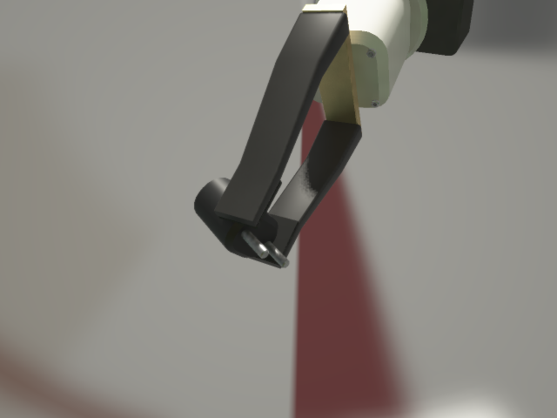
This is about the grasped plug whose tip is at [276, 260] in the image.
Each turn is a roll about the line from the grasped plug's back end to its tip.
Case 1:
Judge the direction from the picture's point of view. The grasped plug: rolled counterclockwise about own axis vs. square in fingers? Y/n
yes
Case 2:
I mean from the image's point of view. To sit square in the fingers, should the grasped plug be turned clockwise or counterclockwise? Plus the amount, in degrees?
17° clockwise
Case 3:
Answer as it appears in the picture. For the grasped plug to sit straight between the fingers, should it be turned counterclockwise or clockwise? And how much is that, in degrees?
17° clockwise
